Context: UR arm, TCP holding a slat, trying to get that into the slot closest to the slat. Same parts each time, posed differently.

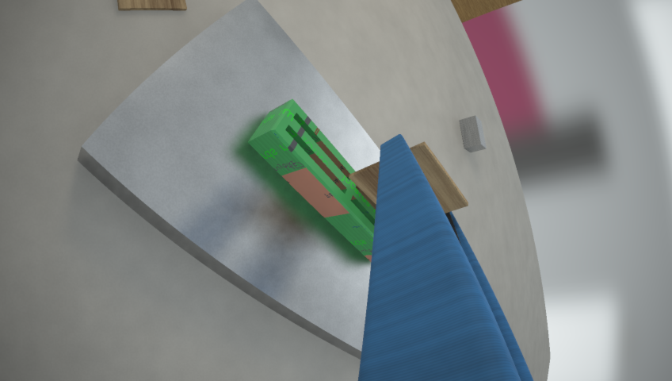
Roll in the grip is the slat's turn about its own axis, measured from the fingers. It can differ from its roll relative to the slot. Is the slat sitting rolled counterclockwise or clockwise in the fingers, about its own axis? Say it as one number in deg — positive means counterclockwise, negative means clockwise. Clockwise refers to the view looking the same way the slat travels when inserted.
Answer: 2

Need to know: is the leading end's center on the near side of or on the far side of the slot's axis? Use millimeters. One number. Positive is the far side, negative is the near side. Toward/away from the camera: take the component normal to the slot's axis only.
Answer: -14

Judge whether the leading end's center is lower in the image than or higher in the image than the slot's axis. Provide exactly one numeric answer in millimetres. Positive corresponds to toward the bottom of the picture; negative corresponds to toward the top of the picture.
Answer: -11
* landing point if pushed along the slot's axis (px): (357, 206)
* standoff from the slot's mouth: 12 mm

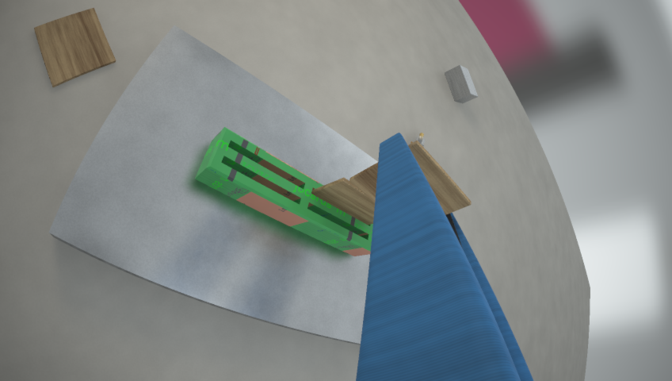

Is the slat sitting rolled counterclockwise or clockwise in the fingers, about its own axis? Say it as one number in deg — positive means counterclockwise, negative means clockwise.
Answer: -1

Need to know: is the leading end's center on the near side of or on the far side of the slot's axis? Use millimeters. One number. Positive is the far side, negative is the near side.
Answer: 5

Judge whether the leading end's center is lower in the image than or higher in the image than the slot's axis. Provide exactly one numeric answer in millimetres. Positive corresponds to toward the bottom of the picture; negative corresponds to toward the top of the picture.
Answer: -3
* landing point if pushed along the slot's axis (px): (344, 215)
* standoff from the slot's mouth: 28 mm

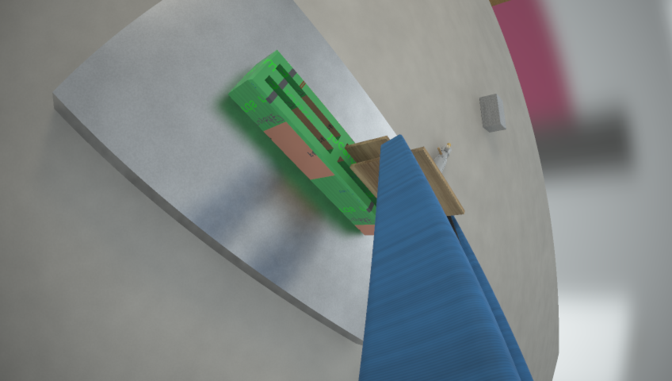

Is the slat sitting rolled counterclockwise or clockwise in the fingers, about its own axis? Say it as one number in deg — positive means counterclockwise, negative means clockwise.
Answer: 0

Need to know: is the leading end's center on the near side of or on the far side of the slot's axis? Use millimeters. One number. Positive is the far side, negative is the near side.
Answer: 4

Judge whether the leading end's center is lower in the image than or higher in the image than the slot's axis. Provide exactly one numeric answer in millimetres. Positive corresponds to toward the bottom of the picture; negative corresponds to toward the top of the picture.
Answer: 4
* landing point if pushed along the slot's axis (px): (370, 195)
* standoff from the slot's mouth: 3 mm

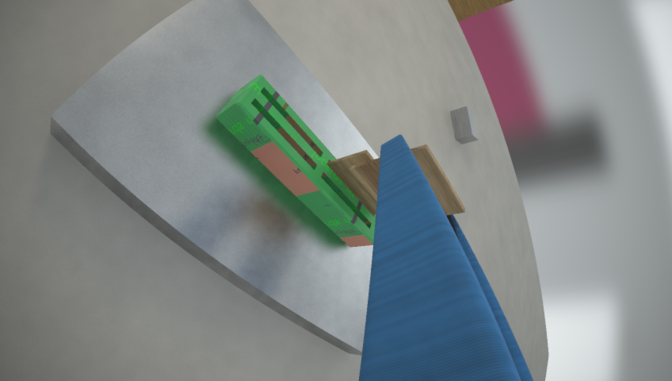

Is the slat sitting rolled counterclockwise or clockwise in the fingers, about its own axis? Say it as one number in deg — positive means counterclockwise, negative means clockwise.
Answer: 0

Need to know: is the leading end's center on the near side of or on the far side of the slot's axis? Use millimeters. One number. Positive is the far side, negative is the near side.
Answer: 0

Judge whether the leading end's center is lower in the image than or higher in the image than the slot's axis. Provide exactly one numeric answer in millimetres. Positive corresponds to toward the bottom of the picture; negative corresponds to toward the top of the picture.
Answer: 0
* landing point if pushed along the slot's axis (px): (348, 202)
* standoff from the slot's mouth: 18 mm

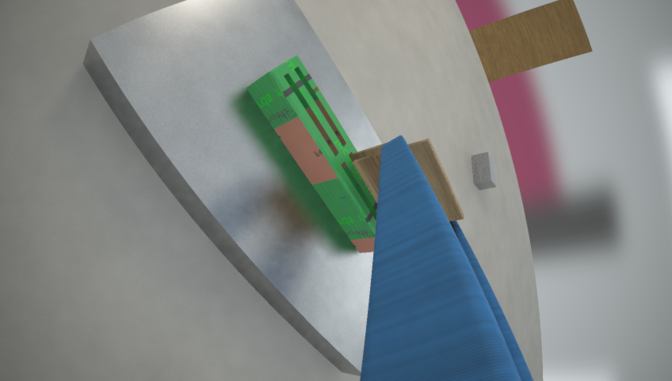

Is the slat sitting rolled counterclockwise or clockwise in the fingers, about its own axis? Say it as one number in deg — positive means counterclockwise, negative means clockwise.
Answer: -12

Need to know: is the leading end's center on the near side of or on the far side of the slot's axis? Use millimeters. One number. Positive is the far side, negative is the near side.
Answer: 0
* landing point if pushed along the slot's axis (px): (364, 198)
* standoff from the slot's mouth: 6 mm

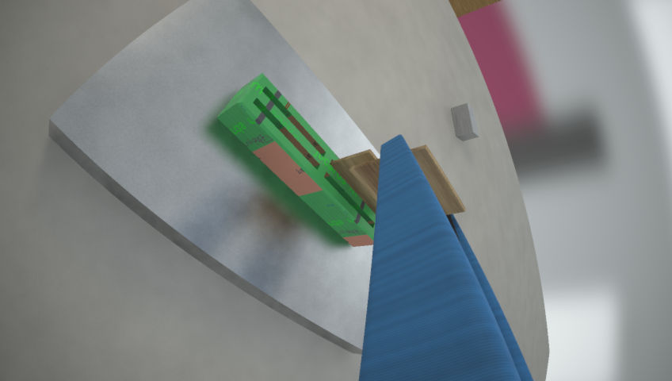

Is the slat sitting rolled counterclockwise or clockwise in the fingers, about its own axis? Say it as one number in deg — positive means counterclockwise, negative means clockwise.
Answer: 1

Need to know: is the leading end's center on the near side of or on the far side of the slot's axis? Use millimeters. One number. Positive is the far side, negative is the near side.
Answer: 0

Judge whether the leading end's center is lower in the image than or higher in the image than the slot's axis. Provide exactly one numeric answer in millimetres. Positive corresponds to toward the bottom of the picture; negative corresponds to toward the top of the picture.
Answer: 0
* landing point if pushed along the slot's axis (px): (351, 201)
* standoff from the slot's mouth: 16 mm

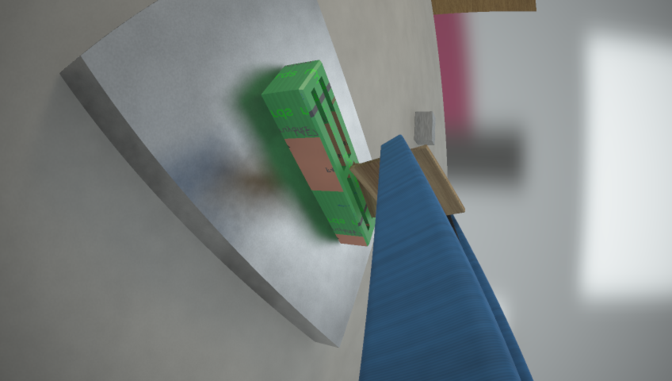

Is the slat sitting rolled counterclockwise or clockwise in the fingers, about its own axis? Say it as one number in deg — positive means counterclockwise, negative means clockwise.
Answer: 0

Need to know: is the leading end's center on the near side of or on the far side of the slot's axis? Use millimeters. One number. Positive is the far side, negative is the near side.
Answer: -9

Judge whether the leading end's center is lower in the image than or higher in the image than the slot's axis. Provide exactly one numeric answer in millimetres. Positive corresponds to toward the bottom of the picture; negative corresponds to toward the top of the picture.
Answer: -5
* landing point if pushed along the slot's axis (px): (353, 195)
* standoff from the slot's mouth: 12 mm

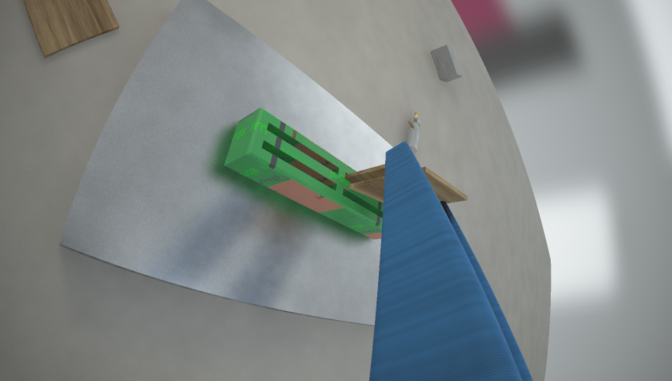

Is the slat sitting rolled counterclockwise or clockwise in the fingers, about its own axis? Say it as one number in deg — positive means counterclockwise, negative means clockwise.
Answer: 23

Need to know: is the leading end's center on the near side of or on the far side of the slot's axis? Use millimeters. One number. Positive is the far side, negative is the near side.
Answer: -6

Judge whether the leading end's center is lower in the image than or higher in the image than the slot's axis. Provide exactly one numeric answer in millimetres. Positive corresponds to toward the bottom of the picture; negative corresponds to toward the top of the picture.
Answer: -4
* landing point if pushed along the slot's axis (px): (362, 201)
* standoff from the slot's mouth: 10 mm
